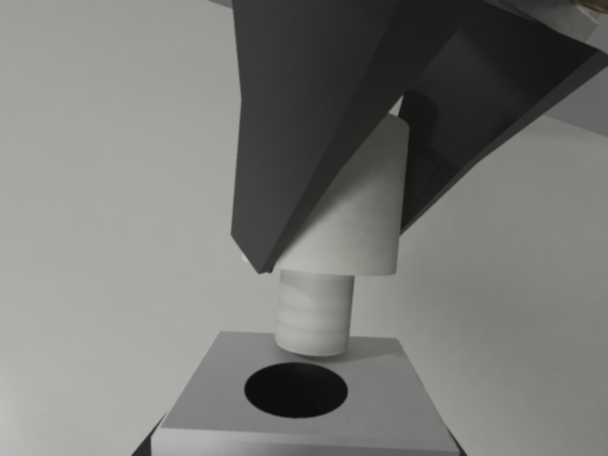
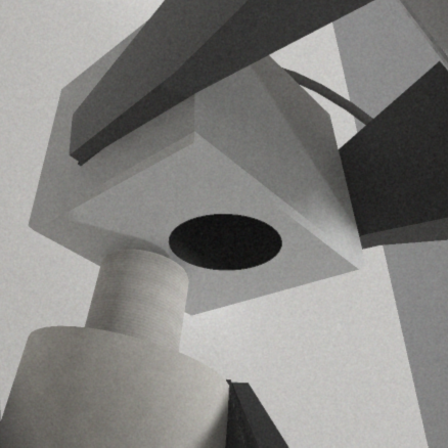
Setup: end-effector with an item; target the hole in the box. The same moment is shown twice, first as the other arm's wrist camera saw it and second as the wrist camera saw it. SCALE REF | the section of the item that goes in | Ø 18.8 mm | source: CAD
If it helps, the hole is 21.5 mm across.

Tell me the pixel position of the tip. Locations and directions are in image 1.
[311, 343]
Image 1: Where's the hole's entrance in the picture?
[296, 386]
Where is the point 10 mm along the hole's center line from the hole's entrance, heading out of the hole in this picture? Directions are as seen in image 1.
[297, 340]
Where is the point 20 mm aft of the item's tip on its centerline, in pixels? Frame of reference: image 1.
[318, 265]
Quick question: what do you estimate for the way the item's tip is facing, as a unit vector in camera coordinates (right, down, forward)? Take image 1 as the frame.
[-0.09, 1.00, 0.01]
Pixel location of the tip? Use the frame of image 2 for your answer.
[145, 269]
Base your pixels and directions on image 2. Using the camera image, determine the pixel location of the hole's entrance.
[223, 244]
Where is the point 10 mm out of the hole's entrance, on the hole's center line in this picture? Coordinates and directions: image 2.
[225, 292]
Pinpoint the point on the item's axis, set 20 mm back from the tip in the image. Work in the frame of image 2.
[125, 365]
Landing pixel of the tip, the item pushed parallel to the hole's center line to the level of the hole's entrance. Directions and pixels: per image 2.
[145, 264]
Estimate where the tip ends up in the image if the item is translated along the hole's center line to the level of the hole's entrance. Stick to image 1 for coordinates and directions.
[311, 348]
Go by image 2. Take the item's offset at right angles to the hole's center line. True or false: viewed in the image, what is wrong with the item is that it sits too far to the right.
False
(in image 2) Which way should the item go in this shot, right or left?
It should go right.
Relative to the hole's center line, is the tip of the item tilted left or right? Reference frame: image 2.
right
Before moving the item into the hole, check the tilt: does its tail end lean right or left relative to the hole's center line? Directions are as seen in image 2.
left
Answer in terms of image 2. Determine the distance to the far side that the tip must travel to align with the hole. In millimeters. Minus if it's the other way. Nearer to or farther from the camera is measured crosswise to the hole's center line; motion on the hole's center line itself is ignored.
-10
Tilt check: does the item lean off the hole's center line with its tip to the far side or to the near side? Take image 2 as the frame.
near side
